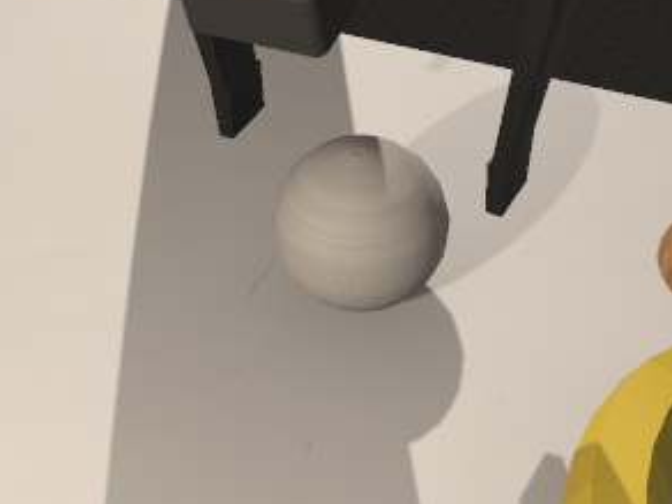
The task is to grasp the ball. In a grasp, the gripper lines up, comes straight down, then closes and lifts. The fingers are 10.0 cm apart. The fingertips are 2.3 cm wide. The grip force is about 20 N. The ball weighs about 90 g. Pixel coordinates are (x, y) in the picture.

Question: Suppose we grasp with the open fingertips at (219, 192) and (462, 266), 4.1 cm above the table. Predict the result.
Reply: It's held firmly, and lifts cleanly.
